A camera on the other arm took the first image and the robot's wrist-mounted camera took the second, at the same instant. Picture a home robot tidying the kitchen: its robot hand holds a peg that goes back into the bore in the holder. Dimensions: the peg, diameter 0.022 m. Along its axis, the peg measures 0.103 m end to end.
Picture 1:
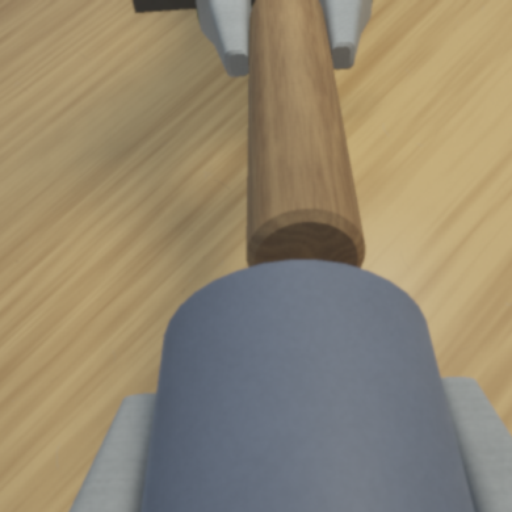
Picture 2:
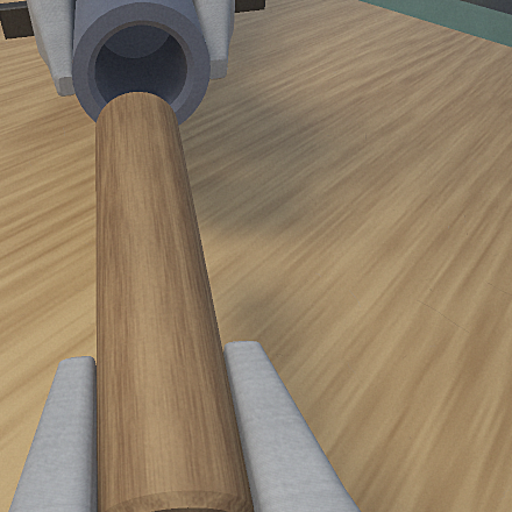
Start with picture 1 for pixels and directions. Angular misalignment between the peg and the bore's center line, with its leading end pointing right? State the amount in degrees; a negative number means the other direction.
0
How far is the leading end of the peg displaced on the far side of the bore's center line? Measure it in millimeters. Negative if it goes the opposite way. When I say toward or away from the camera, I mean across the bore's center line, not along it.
2
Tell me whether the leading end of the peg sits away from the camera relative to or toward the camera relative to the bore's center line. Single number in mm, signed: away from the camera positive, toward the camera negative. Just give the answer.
2
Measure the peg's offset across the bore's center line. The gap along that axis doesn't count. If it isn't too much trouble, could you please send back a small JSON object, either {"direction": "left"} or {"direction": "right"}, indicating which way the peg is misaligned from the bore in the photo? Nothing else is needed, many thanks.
{"direction": "right"}
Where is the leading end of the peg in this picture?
[306, 262]
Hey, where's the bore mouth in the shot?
[295, 356]
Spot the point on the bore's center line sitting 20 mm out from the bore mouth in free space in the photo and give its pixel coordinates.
[290, 266]
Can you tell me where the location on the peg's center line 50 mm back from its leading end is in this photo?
[294, 116]
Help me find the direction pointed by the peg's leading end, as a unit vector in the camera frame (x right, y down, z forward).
[0.02, 0.77, -0.64]
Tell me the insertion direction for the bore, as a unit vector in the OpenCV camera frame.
[0.02, 0.77, -0.64]
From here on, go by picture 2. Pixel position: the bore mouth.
[141, 76]
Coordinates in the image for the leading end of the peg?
[136, 127]
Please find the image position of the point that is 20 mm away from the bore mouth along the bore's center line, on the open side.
[145, 112]
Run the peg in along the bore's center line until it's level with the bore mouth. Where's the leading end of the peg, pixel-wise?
[132, 85]
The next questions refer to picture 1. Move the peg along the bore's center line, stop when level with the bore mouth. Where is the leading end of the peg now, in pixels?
[314, 364]
